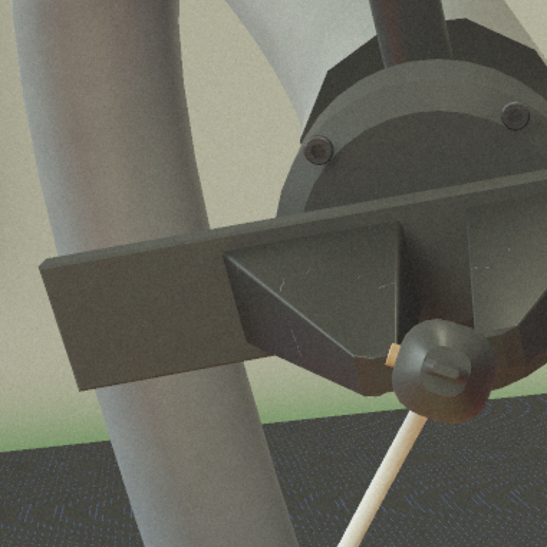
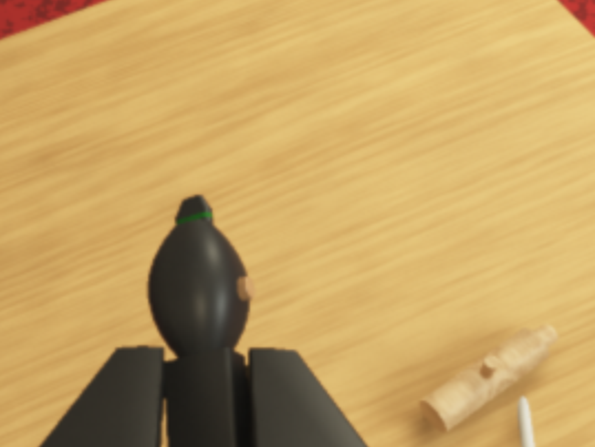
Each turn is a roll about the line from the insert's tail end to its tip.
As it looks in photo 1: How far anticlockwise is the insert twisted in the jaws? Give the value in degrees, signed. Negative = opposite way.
-29
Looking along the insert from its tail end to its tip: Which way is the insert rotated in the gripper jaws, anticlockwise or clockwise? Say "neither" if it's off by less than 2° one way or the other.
anticlockwise
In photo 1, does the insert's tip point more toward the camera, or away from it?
toward
